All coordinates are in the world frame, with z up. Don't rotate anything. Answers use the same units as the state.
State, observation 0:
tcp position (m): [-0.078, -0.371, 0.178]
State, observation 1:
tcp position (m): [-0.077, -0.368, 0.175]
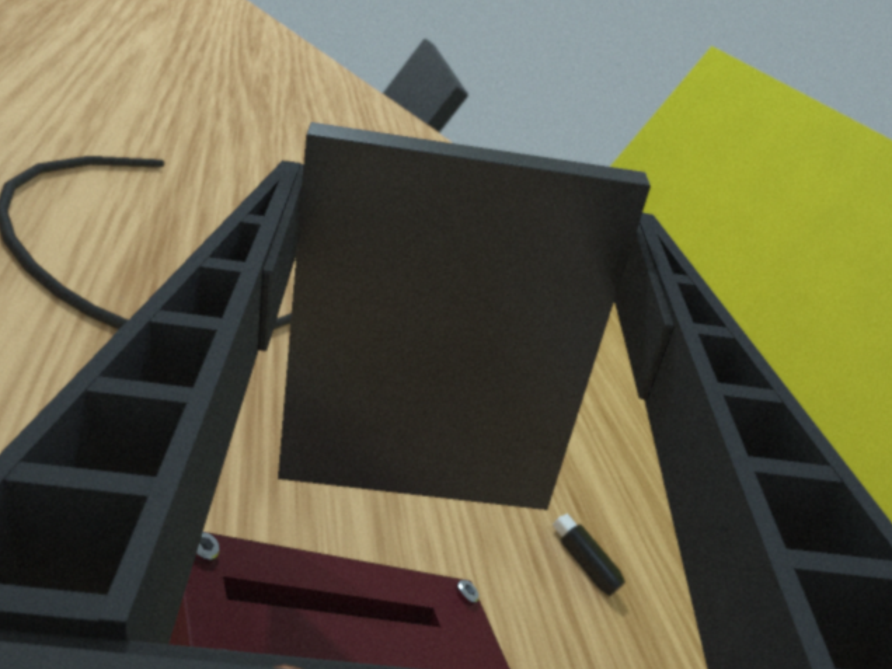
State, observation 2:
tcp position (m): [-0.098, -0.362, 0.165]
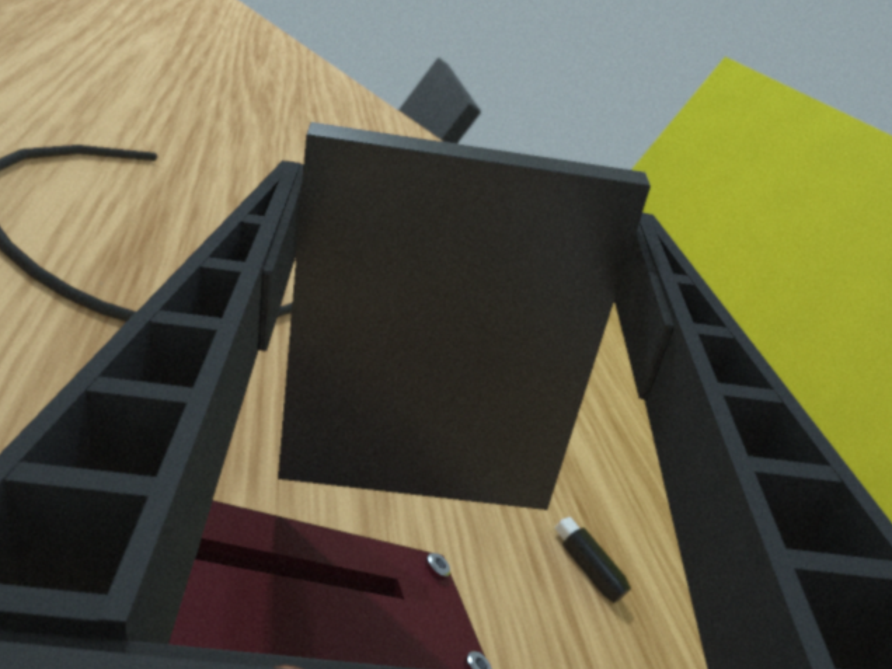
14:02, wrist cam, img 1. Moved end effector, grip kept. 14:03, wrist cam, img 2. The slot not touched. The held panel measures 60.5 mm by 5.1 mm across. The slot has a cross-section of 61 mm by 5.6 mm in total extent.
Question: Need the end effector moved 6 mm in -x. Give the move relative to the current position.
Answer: [-0.006, 0.000, 0.000]
